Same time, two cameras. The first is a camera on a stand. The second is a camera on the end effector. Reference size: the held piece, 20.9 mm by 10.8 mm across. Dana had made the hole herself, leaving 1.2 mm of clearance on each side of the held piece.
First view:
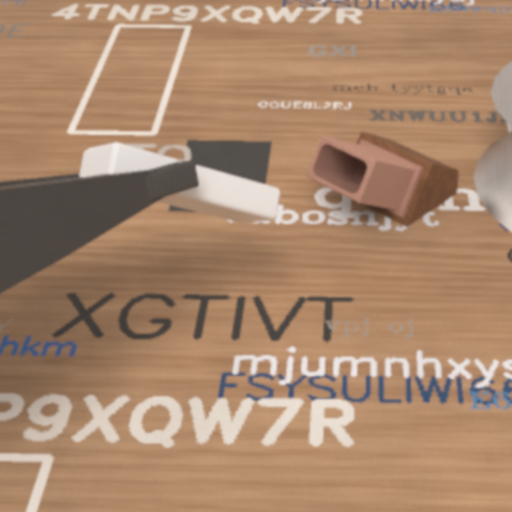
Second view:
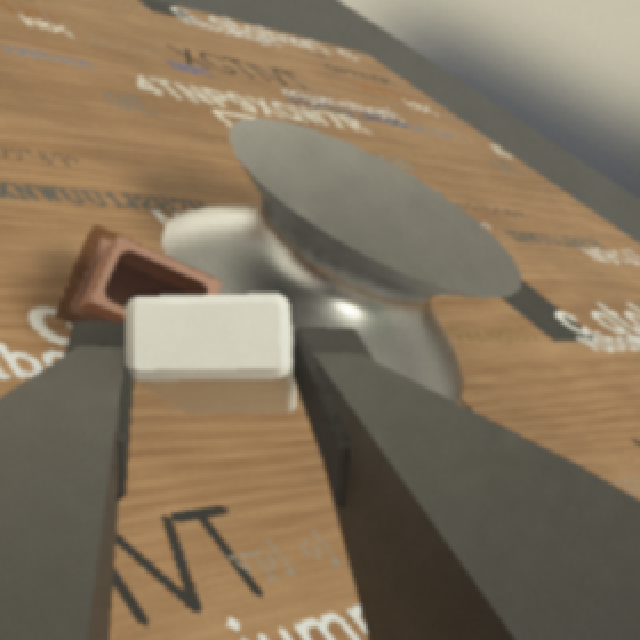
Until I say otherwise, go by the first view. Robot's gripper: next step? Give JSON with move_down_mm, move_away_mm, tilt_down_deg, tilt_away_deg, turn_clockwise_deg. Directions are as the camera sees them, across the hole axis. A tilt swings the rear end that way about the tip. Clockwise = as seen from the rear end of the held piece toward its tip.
{"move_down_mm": -18.3, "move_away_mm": 9.9, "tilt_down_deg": 4, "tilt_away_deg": -18, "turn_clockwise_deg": 23}
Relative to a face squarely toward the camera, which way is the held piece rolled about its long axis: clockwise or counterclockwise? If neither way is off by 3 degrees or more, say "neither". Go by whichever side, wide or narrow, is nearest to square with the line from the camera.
Counterclockwise
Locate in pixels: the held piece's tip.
(261, 206)
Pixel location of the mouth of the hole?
(339, 168)
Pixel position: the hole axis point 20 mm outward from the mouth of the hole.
(308, 161)
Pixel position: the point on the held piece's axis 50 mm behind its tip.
(129, 170)
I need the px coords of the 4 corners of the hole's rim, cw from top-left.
(323, 141), (369, 163), (356, 196), (310, 173)
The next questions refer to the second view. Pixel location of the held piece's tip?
(237, 384)
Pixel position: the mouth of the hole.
(156, 291)
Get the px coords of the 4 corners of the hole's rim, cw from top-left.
(122, 246), (212, 286), (190, 337), (100, 297)
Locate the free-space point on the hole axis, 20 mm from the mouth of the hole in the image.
(170, 286)
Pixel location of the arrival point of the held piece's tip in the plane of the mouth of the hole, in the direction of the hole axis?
(184, 377)
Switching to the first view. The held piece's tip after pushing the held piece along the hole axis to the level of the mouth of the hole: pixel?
(352, 220)
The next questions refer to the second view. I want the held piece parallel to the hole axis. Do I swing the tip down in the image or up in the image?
Up
